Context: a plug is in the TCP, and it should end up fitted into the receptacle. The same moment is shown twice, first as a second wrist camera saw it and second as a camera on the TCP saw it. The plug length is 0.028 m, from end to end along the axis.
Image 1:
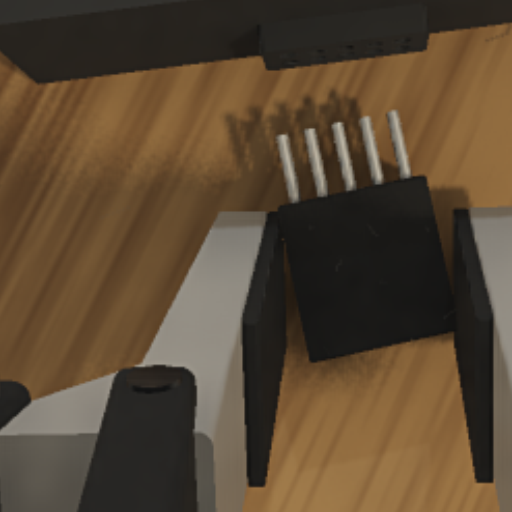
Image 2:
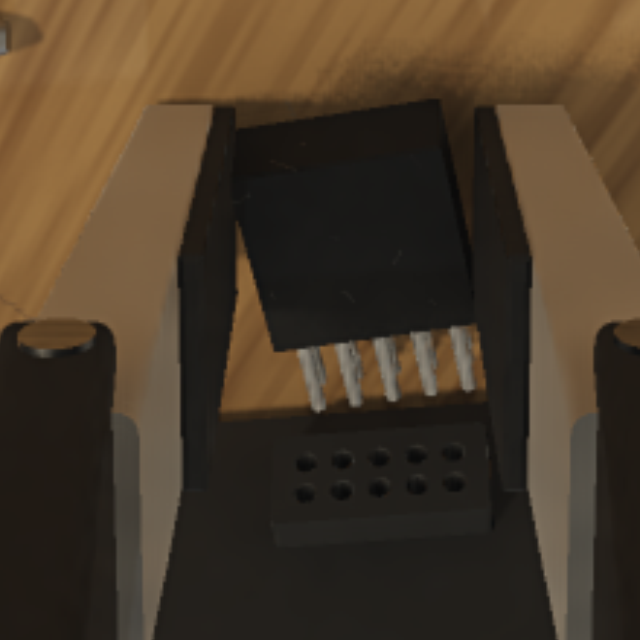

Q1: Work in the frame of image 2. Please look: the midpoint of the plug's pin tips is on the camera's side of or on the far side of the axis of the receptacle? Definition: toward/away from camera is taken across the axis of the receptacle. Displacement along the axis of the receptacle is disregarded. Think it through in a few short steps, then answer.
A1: Image 2: tip at x=394, y=383, receptacle at x=379, y=471
Image 1: tip at x=337, y=124, receptacle at x=346, y=51
Let g be the gap along the axis, d the offset away from image 2's camera, and s the offset to the right in image 2
s ≈ 2.6 mm
In image 2 it looks 7.6 mm out along the axis: 0.63 g + 0.78 d - 0.01 s = 7.6
In image 1 it looks 8.8 mm out along the axis: 0.97 g + 0.24 d + 0.02 s = 8.8
Solving: g = 8.2 mm, d = 3.1 mm
Answer: Far side
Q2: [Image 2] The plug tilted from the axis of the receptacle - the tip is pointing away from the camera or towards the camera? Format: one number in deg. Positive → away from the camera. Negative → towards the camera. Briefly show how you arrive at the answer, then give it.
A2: If it were straight, the plug would be seen about 41° from end-on
It's seen about 50° from end-on
Its back end leans 50 - 41 = 9° away from the camera, so its tip points towards the camera
Answer: -9
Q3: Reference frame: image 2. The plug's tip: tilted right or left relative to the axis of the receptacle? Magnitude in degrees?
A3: 4° right
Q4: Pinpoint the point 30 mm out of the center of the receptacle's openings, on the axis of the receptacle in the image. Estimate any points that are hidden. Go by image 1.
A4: x=378, y=295
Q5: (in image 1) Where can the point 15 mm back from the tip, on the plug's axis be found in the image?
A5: x=362, y=242
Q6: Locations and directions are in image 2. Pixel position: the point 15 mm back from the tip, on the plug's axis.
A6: x=362, y=254
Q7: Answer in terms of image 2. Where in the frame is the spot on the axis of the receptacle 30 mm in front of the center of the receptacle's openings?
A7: x=341, y=244
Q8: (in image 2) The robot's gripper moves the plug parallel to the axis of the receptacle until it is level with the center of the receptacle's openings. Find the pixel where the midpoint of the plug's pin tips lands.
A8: x=402, y=440
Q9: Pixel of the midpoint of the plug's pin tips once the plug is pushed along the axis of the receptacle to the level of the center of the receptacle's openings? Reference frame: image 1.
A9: x=328, y=60
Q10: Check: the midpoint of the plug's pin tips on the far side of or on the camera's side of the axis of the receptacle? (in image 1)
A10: Far side
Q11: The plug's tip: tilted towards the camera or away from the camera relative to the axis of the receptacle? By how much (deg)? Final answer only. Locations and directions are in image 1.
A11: 8° towards
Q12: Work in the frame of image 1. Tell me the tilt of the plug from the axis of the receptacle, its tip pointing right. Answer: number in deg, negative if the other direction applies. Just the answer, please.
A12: -5
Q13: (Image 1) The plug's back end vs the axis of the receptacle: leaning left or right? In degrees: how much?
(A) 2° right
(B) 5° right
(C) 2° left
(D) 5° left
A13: B
